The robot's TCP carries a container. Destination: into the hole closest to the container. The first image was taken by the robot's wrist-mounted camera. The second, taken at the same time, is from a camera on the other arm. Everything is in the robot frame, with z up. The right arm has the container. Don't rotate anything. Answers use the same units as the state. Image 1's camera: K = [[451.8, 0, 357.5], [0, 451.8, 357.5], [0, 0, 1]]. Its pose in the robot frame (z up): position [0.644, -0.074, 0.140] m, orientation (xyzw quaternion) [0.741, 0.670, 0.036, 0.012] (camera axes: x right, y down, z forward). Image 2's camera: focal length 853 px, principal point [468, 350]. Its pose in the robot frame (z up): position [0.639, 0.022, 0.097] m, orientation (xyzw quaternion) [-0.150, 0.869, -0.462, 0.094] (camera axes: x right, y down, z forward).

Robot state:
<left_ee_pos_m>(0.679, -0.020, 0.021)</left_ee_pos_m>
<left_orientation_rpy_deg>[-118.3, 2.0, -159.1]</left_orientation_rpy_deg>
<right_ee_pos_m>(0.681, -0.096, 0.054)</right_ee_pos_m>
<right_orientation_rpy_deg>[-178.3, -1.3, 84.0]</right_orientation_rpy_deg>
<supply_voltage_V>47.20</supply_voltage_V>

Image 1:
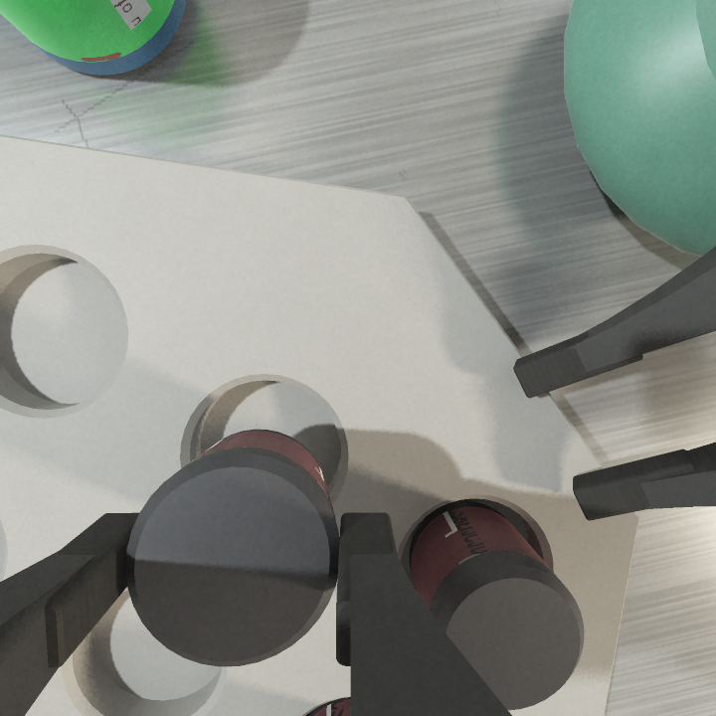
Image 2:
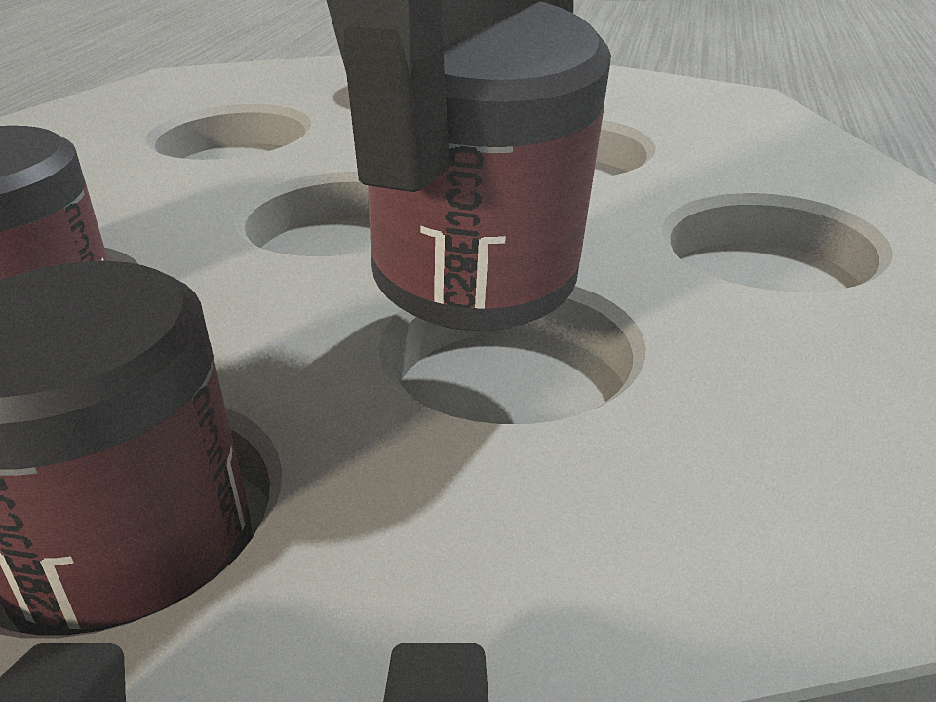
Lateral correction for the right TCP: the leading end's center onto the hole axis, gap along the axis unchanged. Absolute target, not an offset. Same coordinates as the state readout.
(0.674, -0.096, 0.054)
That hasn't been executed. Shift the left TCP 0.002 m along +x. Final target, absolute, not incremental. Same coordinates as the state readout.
(0.681, -0.020, 0.021)
